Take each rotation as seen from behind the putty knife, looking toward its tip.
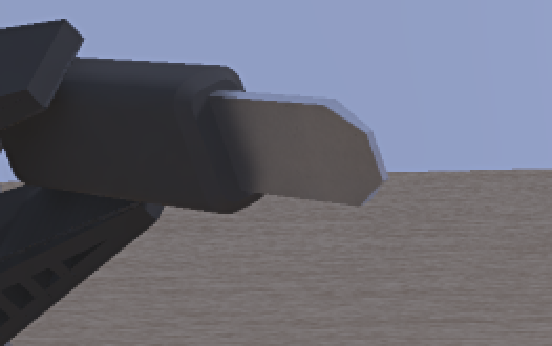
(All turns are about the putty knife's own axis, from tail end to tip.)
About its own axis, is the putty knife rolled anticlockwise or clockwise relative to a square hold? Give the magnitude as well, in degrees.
24° anticlockwise
